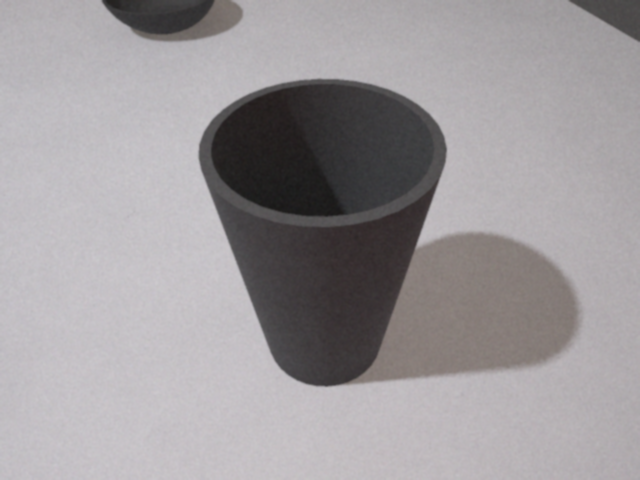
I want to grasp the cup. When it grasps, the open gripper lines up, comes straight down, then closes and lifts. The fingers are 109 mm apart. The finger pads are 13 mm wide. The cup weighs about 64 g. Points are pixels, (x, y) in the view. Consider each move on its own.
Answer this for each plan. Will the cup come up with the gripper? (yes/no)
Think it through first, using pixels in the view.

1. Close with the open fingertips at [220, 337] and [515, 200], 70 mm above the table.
Way in: clear.
The fingers overlap it by 32 mm from their tips.
They meet a corner or a slope.
That's too steep for friction to hold.
Answer: no

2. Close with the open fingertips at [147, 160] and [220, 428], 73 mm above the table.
Way in: clear.
Between the pads: nothing. They close 8 mm to the side of it.
Answer: no

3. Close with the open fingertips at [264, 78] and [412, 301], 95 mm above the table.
Way in: clear.
The fingers overlap it by 7 mm from their tips.
Width at the pads: 70 mm
Once gripped, the pads press on it head-on.
Weight: about 64 g
Center of mass: [323, 260], 2 mm horizontally from the middle of where it's gripped
The pads can hold that.
Answer: yes

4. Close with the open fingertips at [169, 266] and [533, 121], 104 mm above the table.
Way in: clear.
Between the pads: nothing. They close 2 mm short of it.
Answer: no

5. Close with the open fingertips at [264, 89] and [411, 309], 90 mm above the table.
Way in: clear.
The fingers overlap it by 12 mm from their tips.
Width at the pads: 70 mm
Once gripped, the pads press on it head-on.
Weight: about 64 g
Center of mass: [323, 260], 1 mm horizontally from the middle of where it's gripped
The pads can hold that.
Answer: yes
